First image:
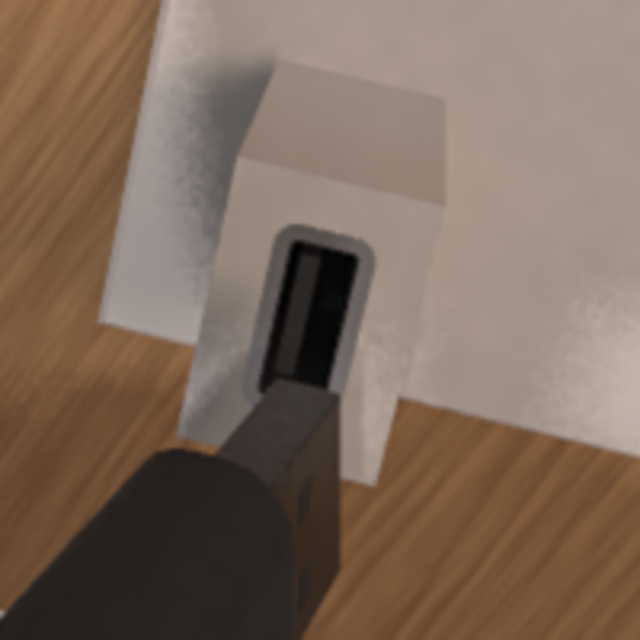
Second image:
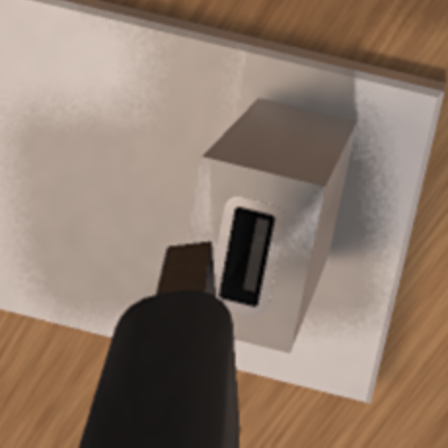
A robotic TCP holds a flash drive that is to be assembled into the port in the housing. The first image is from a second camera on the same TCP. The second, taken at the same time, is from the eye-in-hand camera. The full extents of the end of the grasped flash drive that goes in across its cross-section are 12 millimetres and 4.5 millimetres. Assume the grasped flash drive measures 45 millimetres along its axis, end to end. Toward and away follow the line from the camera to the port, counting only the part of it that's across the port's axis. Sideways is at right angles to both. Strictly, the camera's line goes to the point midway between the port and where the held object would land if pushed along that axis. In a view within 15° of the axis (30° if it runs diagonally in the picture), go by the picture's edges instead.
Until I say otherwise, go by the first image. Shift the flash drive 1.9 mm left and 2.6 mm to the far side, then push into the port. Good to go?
No. That move goes the wrong way. Tilt the flash drive's back end 18° right, pivoting on its tip. Turn it 13° clockwise, as seen from its back end. Move the flash drive 1.9 mm left and 2.6 mm to the near side. Then push it straight in.
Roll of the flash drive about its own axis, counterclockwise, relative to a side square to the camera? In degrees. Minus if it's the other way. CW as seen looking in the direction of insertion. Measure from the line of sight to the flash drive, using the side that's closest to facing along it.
30
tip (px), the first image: (309, 473)
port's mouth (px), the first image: (307, 324)
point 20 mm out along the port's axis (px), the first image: (265, 527)
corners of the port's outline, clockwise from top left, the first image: (291, 237), (361, 254), (323, 410), (255, 393)
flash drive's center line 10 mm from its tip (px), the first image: (233, 584)
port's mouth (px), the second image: (246, 257)
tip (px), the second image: (193, 294)
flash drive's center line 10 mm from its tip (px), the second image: (182, 364)
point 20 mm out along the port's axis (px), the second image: (173, 377)
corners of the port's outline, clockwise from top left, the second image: (235, 204), (276, 215), (258, 308), (217, 298)
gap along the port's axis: 11.8 mm
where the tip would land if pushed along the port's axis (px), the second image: (233, 234)
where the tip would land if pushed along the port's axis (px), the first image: (327, 362)
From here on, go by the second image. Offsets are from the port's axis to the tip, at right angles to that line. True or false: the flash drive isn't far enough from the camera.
True
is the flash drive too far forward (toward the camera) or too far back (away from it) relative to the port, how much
too far forward, 1.7 mm
